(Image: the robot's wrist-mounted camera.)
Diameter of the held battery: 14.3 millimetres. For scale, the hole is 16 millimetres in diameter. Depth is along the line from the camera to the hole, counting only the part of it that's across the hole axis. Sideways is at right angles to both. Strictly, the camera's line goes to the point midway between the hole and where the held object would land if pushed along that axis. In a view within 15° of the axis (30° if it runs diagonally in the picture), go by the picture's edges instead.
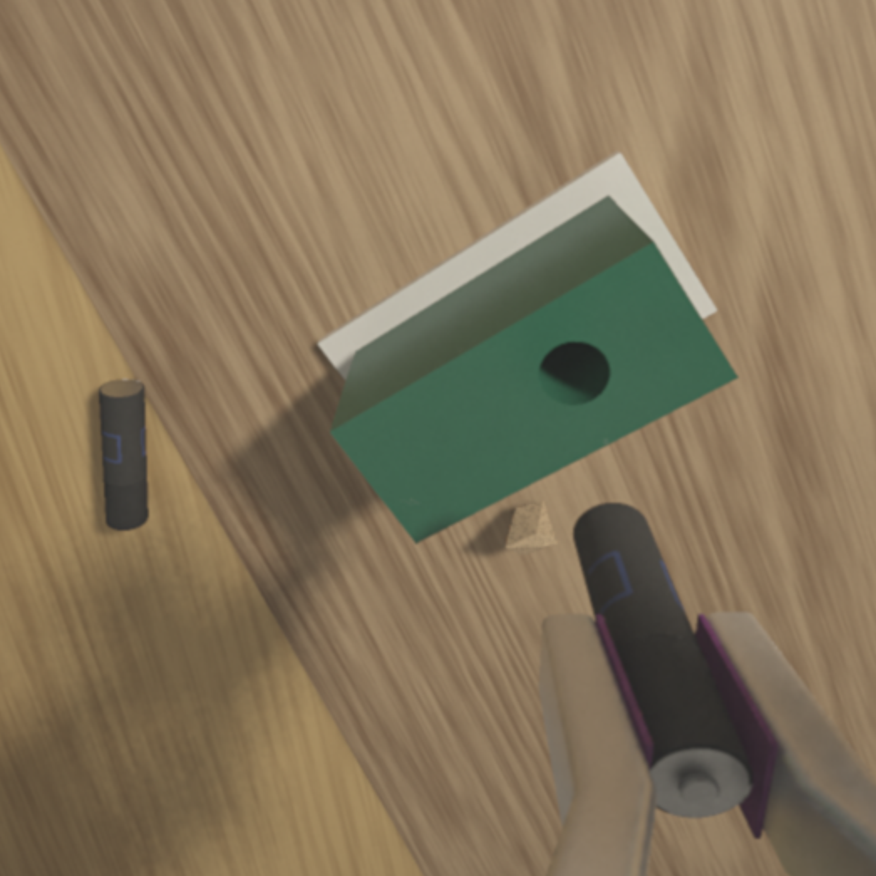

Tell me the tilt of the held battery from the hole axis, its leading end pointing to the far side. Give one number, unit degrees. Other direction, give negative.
-4

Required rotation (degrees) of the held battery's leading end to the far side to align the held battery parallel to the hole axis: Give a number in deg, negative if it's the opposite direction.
4

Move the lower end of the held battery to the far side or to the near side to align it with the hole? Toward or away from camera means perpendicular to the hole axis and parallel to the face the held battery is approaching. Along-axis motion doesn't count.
Near side

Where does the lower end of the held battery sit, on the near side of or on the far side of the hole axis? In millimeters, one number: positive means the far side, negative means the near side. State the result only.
16.9
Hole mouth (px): (574, 373)
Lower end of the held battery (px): (610, 531)
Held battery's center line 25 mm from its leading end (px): (645, 634)
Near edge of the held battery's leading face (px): (600, 502)
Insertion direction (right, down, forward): [0.12, -0.32, 0.94]
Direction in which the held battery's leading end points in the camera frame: [0.08, -0.38, 0.92]
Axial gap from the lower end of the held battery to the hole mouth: 35.1 mm
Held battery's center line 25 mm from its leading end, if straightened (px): (640, 626)
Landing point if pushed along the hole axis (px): (581, 440)
